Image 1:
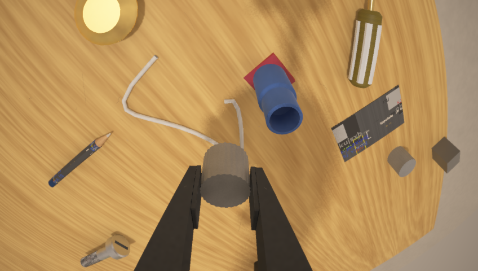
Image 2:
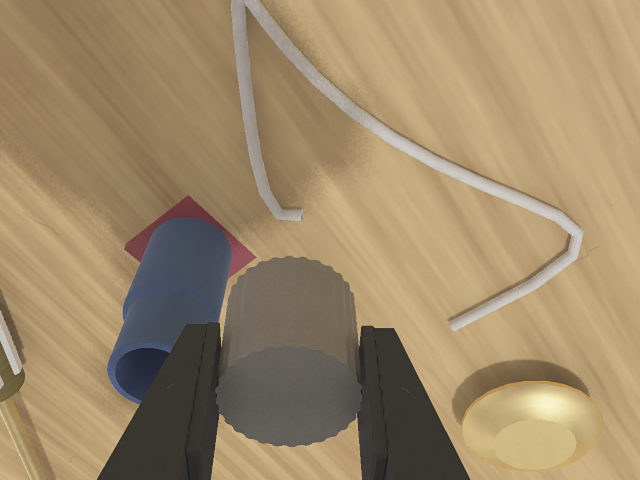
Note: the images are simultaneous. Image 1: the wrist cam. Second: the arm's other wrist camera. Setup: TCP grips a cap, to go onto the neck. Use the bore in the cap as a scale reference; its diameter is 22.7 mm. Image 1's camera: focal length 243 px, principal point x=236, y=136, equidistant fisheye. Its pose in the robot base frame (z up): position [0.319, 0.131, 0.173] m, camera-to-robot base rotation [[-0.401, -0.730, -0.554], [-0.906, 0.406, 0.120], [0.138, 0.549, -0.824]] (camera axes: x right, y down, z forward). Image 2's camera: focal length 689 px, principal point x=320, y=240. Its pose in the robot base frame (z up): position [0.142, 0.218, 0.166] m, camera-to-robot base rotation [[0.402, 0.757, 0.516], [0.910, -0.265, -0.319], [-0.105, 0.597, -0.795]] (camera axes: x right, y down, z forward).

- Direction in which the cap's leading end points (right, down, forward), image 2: [-0.02, -0.58, 0.82]
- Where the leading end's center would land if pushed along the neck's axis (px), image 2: x=292, y=292
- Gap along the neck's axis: 0.005 m
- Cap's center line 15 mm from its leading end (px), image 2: x=290, y=356
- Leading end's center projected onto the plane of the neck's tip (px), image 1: x=225, y=154
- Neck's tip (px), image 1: x=284, y=119
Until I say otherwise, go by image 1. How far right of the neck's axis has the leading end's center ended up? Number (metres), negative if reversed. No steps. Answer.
-0.039
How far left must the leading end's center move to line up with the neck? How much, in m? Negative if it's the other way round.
-0.039
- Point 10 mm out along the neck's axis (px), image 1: x=288, y=130
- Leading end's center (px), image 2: x=291, y=306
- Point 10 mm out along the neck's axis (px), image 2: x=143, y=406
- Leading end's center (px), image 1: x=225, y=160
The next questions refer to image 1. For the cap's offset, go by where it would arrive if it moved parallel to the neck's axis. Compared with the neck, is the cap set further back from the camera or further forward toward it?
Further back
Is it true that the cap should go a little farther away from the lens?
No
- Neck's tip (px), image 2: x=152, y=376
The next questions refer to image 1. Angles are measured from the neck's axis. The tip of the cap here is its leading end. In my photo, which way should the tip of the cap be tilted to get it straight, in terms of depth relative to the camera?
Toward the camera
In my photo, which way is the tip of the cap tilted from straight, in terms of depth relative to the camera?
Away from the camera
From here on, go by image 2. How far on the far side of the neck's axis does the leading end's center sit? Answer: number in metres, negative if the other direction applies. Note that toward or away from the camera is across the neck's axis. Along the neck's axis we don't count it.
-0.033
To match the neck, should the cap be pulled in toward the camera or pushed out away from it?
Pushed out
